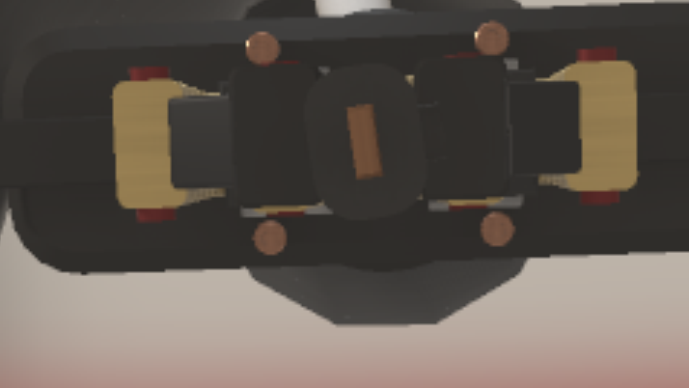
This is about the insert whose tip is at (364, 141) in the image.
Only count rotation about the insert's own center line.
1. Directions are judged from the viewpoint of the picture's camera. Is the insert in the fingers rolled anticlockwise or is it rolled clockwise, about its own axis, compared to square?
anticlockwise

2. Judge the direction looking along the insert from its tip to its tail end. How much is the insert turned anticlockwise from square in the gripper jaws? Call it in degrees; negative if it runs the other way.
6
